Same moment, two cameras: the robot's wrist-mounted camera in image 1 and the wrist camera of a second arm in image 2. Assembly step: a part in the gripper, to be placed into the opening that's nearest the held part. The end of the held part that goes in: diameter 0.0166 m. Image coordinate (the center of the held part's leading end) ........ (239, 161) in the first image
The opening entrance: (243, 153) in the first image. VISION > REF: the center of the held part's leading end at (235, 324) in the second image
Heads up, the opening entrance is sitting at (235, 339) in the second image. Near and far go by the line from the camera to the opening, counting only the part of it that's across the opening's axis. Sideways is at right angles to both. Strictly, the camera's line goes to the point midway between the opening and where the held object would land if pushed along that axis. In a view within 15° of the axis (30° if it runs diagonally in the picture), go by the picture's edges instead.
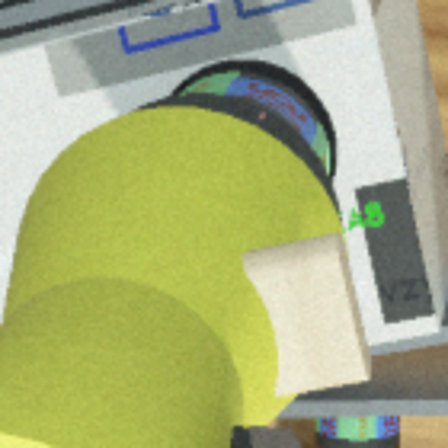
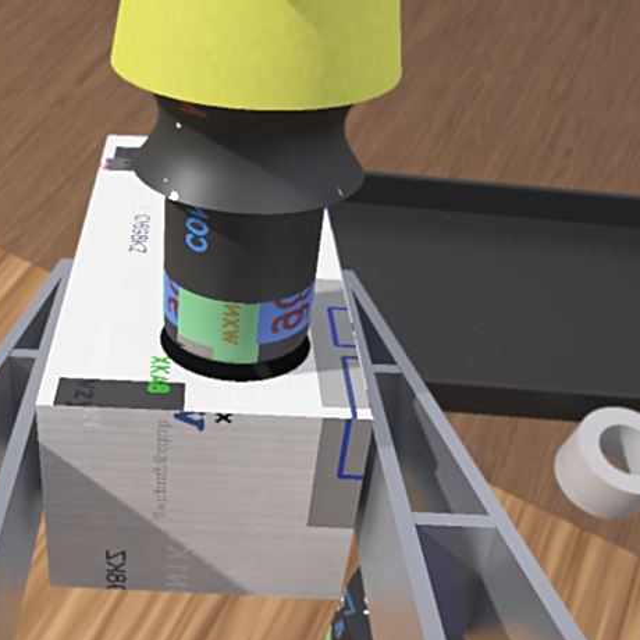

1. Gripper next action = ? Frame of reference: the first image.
It's lined up and straight, so slide it straight in.
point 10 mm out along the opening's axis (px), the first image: (224, 189)
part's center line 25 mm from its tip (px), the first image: (188, 258)
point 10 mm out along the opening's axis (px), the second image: (240, 260)
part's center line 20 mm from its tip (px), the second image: (248, 153)
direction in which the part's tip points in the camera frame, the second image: [-0.03, 0.81, 0.59]
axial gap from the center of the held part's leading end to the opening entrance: 2.0 mm
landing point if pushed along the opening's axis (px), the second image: (234, 339)
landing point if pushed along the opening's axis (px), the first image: (243, 154)
